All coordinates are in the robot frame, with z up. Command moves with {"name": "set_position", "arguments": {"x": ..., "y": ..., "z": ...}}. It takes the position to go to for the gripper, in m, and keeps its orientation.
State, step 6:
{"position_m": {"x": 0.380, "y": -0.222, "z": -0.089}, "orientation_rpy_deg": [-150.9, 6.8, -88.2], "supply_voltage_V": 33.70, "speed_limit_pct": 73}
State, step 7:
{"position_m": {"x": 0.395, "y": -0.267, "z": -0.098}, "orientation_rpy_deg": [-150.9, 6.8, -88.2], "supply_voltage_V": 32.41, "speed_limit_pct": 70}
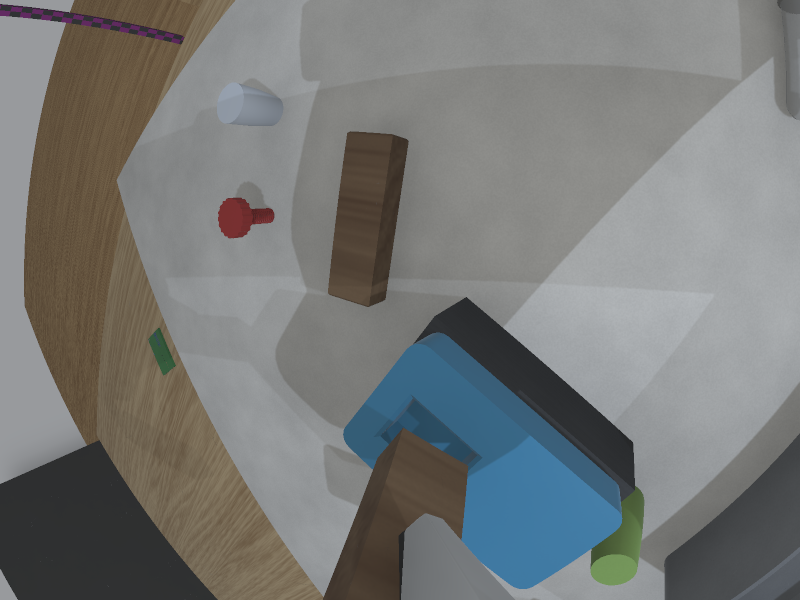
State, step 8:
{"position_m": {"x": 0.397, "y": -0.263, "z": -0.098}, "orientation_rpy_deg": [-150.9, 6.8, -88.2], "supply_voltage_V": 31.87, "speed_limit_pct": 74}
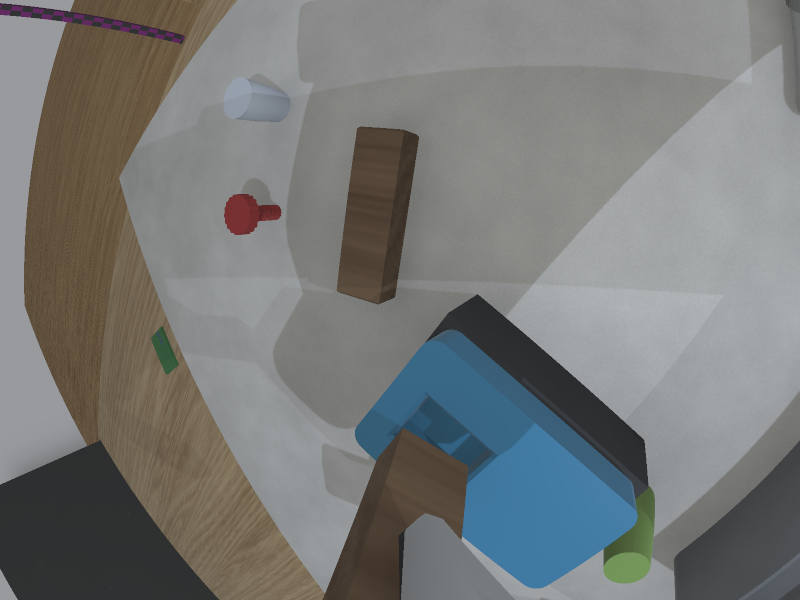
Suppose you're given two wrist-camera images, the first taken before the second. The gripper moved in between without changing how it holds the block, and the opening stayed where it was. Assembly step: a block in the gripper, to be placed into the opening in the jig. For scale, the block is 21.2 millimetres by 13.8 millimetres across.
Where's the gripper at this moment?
{"x": 0.397, "y": -0.263, "z": -0.098}
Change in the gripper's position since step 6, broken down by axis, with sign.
{"x": 0.017, "y": -0.041, "z": -0.009}
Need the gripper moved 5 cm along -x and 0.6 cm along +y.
{"name": "set_position", "arguments": {"x": 0.347, "y": -0.257, "z": -0.098}}
